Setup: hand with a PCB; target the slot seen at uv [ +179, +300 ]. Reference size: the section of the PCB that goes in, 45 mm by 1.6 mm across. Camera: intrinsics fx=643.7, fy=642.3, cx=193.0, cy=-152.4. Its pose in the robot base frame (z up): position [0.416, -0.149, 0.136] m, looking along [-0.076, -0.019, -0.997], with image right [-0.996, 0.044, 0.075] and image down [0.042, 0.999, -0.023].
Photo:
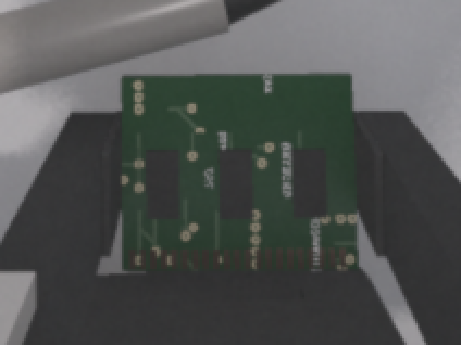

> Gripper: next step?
Swing the PCB's tail end 4° to the near side, pivoting on its leading end. Turn it 5° counterclockwise, as seen from its tail end. Move the PCB 11.3 mm left and 4.3 mm to the near side. Then guide it straight in.
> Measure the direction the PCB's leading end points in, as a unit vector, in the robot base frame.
[0.03, 1.00, 0.06]
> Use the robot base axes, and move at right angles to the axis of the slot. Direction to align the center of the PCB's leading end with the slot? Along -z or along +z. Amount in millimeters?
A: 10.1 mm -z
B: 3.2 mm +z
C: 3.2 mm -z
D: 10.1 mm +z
B
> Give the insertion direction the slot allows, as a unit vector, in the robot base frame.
[0.03, 1.00, 0.00]
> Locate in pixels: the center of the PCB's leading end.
(239, 268)
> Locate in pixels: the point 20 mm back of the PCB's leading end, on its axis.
(237, 160)
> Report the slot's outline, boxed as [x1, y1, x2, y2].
[52, 287, 304, 313]
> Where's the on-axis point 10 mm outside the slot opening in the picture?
(179, 245)
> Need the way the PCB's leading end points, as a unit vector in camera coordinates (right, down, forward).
[0.01, 1.00, -0.08]
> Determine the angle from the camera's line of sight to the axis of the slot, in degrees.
56
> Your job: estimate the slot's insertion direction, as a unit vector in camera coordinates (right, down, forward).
[0.01, 1.00, -0.02]
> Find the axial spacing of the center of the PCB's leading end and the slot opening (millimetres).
3.1
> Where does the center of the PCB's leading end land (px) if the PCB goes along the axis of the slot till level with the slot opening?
(240, 285)
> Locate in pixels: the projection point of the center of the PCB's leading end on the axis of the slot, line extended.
(179, 283)
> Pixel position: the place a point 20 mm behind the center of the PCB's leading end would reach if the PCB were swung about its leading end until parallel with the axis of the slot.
(238, 163)
